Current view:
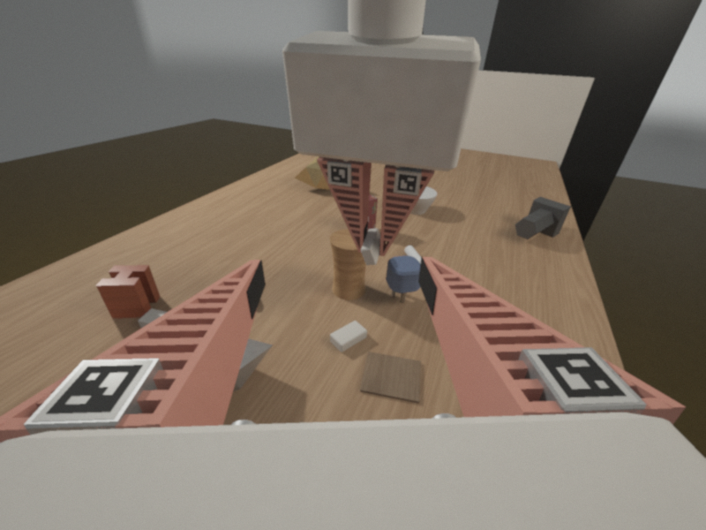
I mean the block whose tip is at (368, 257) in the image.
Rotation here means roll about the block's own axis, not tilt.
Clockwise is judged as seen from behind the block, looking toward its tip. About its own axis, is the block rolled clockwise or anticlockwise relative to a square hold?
clockwise
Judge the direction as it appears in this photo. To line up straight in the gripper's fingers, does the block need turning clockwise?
yes
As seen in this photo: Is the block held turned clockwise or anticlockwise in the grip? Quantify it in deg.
anticlockwise, 19°
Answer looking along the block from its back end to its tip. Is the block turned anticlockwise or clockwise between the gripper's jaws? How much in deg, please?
clockwise, 19°
